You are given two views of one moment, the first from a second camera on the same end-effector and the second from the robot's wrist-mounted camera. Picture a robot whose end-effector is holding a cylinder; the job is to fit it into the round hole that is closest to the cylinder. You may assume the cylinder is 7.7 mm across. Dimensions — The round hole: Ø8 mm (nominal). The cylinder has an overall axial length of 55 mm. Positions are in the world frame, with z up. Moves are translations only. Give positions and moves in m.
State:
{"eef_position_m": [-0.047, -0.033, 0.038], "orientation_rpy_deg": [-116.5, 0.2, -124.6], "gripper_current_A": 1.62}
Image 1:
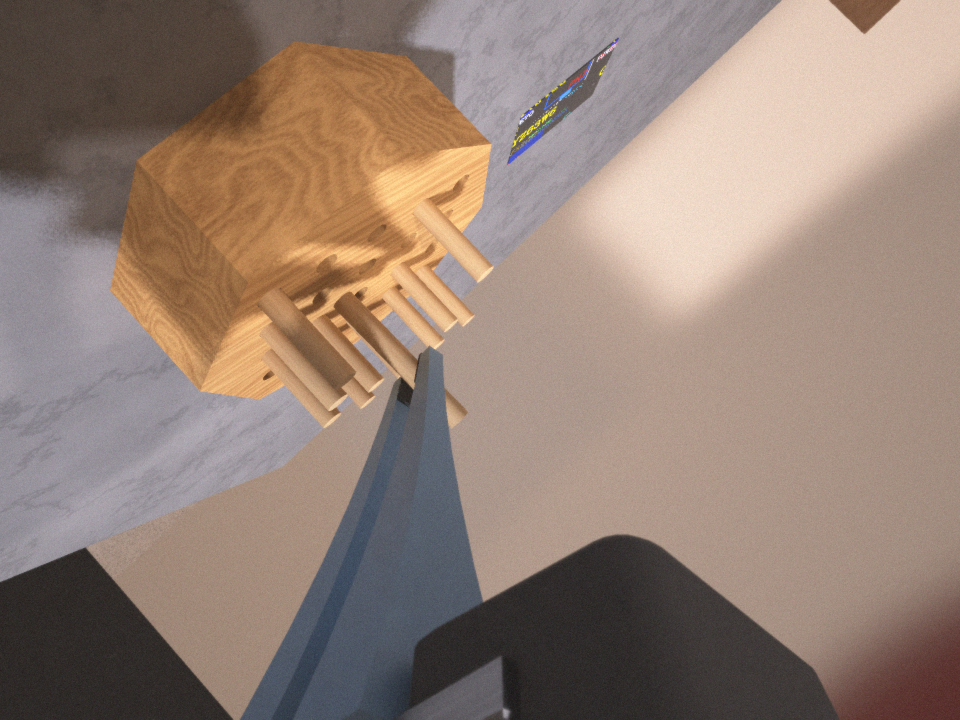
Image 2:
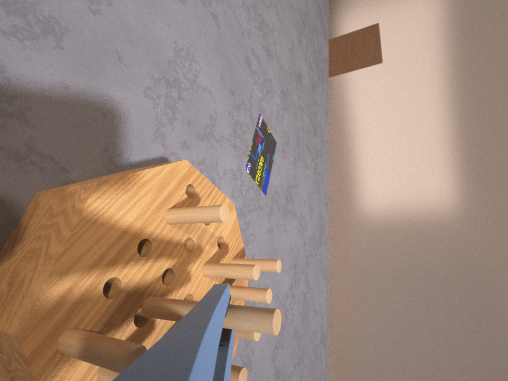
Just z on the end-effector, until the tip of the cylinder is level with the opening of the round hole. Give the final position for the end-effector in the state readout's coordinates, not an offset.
[-0.047, -0.033, 0.031]
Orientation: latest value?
[-116.5, 0.2, -124.6]
